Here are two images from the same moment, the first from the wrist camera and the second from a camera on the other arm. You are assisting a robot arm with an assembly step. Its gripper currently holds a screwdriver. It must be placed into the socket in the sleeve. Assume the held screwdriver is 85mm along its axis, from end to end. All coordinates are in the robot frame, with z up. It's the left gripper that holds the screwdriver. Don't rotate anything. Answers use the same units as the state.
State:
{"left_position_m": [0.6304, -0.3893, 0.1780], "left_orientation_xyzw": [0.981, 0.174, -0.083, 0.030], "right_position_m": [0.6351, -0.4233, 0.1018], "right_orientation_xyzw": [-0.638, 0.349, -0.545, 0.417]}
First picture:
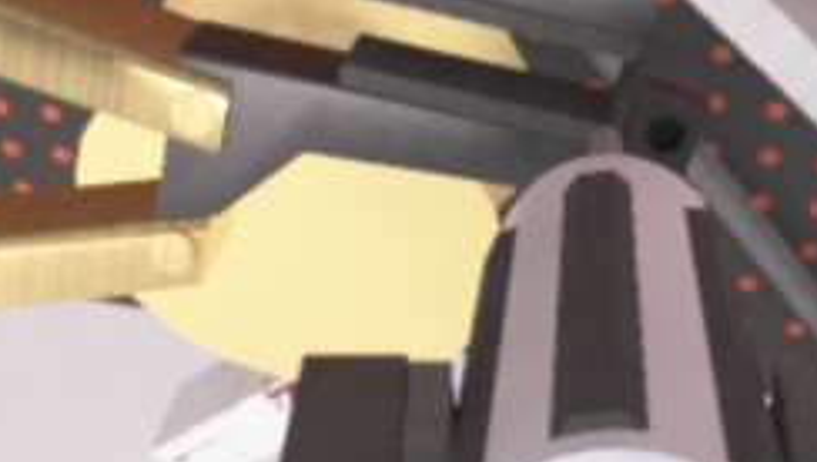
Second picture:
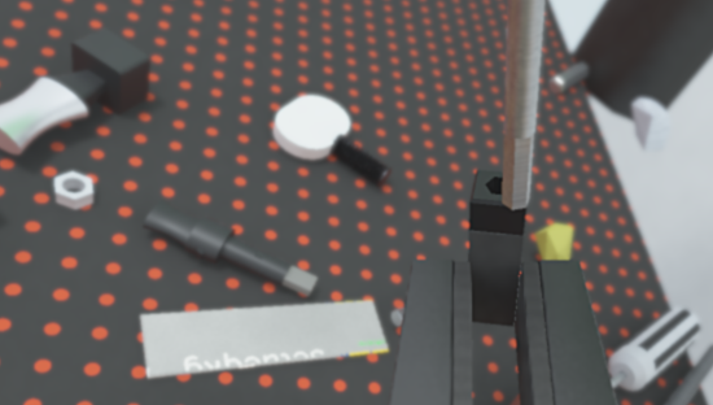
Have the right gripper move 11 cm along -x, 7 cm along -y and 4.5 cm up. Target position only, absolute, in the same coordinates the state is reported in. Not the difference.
[0.5251, -0.4933, 0.1468]
